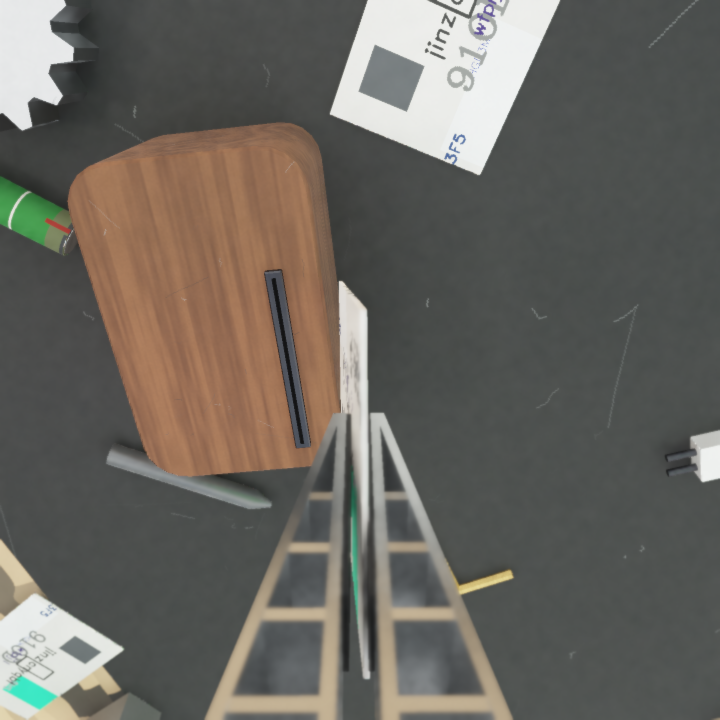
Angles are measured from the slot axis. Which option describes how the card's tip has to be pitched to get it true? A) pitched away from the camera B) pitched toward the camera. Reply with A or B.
B
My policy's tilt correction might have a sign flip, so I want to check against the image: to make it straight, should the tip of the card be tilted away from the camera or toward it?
The tip should be tilted toward the camera.
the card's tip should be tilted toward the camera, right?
yes
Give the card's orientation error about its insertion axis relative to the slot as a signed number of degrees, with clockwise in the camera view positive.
5.9°
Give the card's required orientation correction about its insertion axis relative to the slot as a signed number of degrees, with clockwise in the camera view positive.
-5.9°
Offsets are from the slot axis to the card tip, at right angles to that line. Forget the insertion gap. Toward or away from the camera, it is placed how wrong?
Too much toward the camera
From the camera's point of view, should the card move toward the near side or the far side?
Toward the far side.
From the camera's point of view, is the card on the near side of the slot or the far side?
The near side.
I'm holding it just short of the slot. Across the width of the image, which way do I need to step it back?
To the left.
